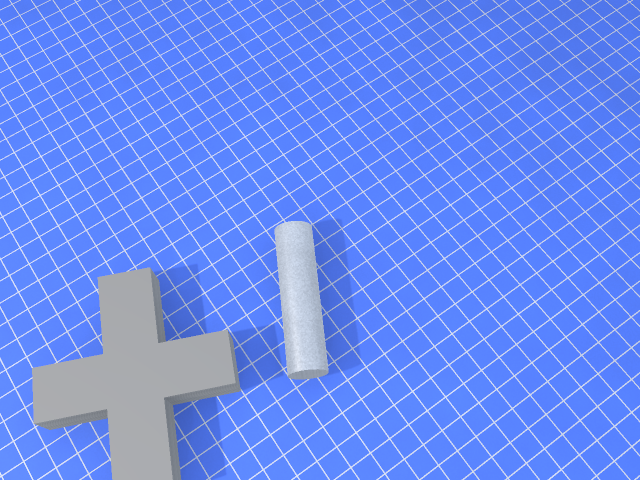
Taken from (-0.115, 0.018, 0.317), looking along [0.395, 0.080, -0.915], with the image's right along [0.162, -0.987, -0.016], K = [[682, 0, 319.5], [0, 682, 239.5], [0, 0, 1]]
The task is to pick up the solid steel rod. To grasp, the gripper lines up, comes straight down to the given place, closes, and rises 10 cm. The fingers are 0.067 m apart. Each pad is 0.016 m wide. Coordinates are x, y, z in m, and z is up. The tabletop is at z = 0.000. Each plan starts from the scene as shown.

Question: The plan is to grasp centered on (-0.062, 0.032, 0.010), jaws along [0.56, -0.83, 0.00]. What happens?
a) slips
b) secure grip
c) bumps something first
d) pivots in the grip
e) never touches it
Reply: e

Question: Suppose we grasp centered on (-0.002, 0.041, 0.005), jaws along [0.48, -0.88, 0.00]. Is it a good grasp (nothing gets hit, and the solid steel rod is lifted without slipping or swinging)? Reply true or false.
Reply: true

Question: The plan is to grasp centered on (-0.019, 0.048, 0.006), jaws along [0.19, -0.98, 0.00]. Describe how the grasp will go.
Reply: It's held firmly, and lifts cleanly.

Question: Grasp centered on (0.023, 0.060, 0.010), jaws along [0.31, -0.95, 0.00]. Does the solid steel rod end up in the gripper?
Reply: Yes.

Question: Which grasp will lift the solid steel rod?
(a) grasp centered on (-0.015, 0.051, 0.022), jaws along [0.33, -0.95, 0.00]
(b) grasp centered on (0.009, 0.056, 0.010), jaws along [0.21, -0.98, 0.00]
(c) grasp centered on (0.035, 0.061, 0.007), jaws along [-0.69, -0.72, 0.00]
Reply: (b)
